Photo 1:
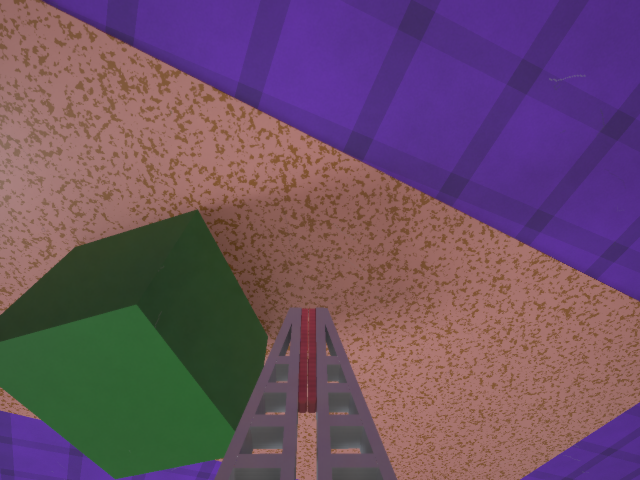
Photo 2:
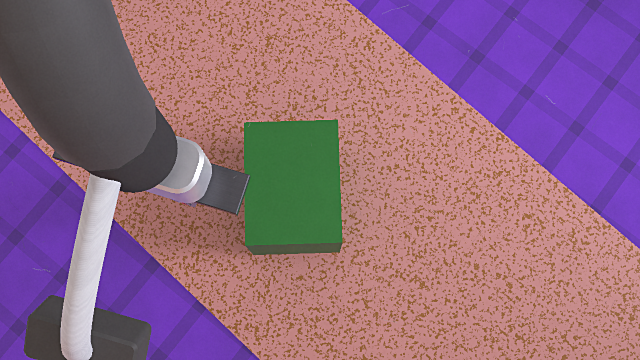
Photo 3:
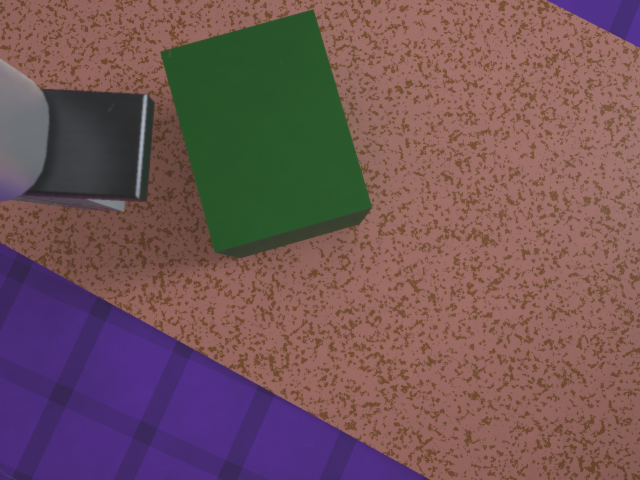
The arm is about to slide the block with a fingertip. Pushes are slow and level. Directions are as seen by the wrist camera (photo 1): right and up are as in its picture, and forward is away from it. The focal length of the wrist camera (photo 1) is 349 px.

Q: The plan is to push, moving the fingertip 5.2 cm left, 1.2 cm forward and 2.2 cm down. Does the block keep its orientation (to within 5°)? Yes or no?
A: Yes

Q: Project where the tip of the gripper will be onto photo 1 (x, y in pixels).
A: [177, 361]
